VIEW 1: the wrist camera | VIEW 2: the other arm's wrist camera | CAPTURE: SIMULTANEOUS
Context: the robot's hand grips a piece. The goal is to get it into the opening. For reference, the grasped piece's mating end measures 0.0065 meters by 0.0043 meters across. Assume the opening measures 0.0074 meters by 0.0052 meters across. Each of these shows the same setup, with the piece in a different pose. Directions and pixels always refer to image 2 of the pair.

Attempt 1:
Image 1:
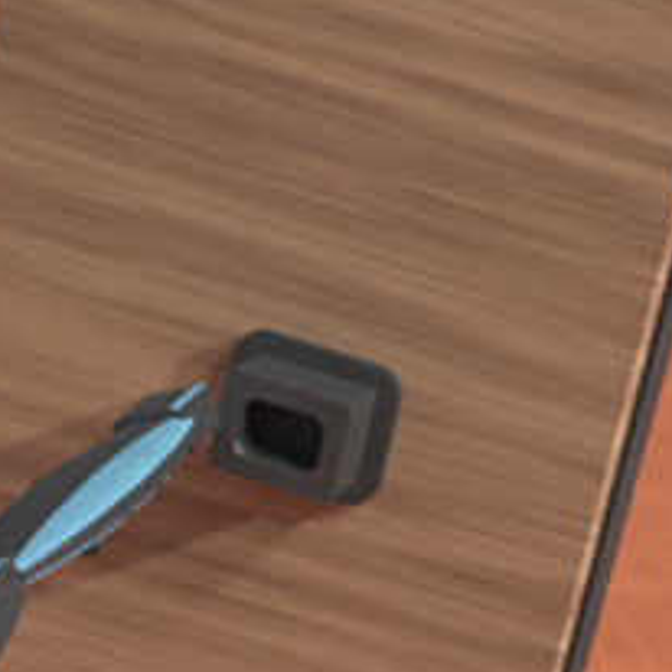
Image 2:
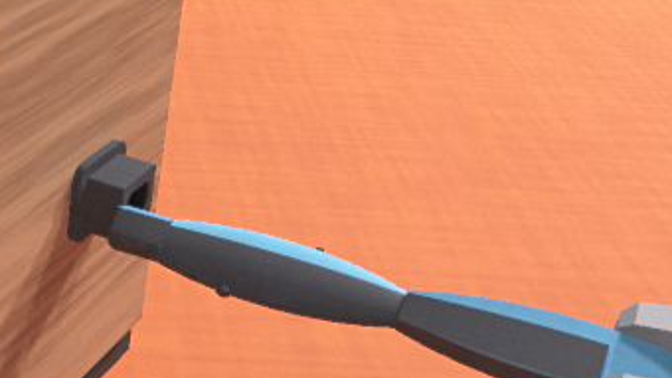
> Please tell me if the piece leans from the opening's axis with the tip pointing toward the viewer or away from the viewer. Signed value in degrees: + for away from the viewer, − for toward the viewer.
-5

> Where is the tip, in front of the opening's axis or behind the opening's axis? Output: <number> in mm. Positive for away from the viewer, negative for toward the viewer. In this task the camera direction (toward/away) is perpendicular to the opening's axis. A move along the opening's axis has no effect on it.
-8

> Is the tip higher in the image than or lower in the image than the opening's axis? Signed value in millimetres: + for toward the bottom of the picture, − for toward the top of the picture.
4
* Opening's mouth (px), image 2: (137, 203)
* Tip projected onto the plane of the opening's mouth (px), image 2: (112, 225)

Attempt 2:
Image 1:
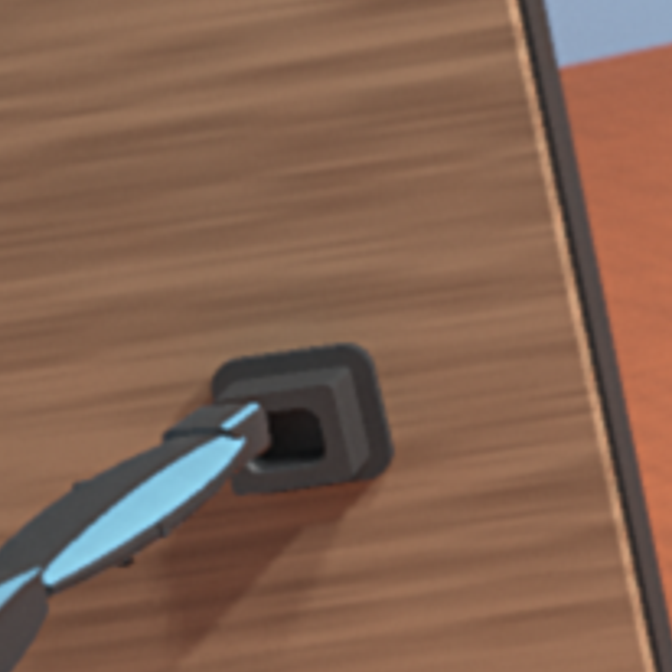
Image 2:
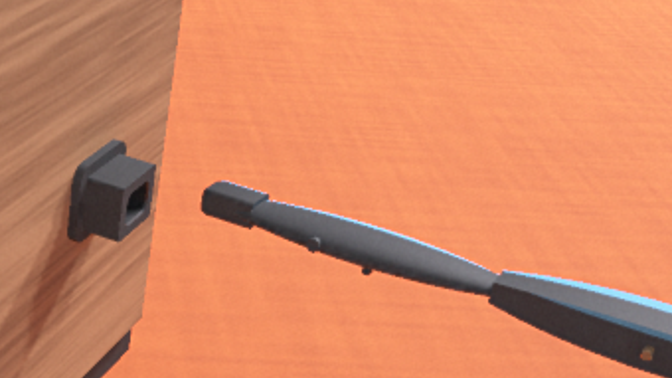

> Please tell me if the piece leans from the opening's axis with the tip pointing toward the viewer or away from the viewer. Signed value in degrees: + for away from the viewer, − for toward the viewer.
4

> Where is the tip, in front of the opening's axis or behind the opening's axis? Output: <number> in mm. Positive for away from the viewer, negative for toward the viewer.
-2

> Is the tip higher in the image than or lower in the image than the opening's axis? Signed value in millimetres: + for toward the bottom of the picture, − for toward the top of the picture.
-4
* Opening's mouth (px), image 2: (137, 203)
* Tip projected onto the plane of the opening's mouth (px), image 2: (141, 174)

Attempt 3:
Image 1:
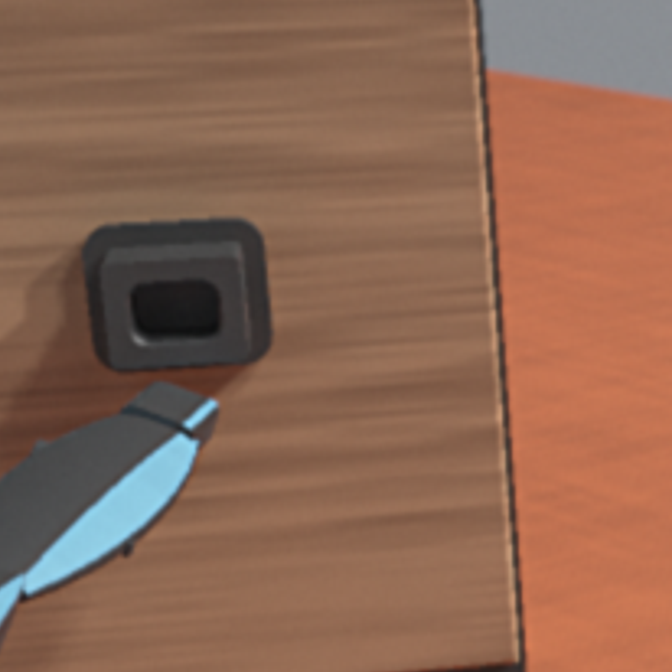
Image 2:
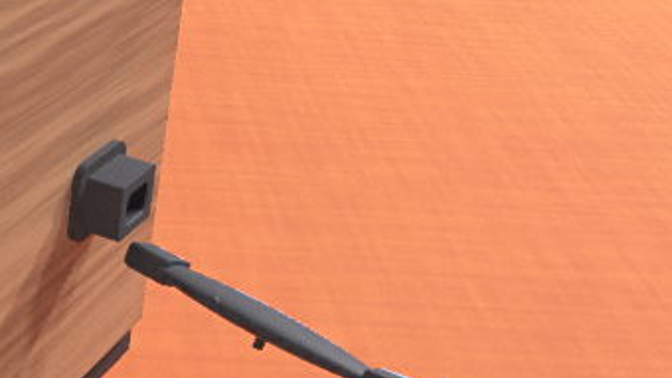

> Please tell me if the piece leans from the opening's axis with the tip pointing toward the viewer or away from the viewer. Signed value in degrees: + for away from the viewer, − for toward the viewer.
13

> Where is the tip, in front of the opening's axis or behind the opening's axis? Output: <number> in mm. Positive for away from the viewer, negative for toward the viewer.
4

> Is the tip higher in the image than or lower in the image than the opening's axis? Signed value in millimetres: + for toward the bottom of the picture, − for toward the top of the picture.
8
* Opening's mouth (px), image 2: (137, 203)
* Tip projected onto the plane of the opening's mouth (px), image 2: (131, 250)
